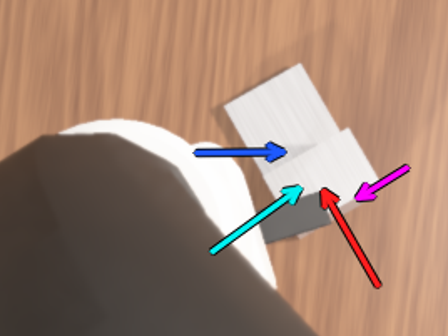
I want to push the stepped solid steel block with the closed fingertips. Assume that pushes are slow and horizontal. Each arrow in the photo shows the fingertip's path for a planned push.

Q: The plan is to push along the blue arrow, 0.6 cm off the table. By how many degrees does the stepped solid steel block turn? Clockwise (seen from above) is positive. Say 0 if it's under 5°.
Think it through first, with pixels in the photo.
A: The push goes from (196, 152) to (282, 152).
In the photo, it goes mostly right.
The center of mass is at (313, 171). Projected to the push's height, it's at (314, 176).
The push's line passes above the center of mass.
Pushing right, above the center of mass, turns it clockwise.
Answer: 23
